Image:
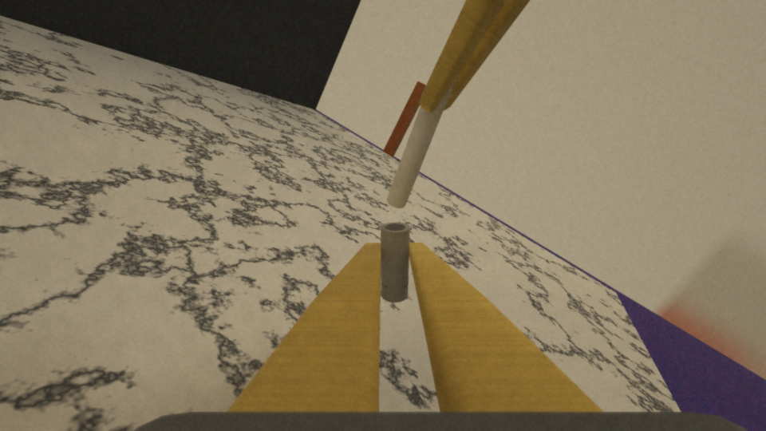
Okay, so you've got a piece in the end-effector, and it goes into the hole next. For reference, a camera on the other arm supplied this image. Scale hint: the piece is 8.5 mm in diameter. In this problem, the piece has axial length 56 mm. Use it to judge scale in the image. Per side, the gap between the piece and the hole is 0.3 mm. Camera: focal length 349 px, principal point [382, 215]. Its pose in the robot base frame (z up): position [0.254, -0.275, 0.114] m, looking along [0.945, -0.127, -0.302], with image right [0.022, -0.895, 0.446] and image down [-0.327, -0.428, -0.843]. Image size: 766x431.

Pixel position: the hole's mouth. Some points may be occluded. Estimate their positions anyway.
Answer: [395, 227]

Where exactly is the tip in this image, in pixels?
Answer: [395, 203]

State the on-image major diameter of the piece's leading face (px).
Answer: 18

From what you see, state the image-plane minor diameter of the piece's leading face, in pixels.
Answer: 8

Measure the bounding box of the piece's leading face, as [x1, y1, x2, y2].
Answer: [387, 198, 403, 208]

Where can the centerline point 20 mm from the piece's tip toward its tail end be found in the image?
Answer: [411, 161]

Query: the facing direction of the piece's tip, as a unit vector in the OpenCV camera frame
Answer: [-0.31, 0.83, 0.47]

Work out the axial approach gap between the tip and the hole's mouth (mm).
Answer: 10.6

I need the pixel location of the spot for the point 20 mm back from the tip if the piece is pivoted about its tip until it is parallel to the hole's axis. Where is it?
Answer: [396, 156]

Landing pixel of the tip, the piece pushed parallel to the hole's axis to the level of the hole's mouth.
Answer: [395, 227]

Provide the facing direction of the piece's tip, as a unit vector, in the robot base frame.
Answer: [0.16, -0.14, -0.98]

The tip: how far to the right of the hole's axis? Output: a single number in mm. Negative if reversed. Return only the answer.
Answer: 0.0

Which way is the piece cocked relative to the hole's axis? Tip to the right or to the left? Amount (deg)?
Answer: 18 degrees left

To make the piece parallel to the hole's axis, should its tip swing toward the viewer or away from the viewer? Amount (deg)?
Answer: 10 degrees toward

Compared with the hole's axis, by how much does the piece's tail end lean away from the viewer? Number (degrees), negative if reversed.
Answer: -10
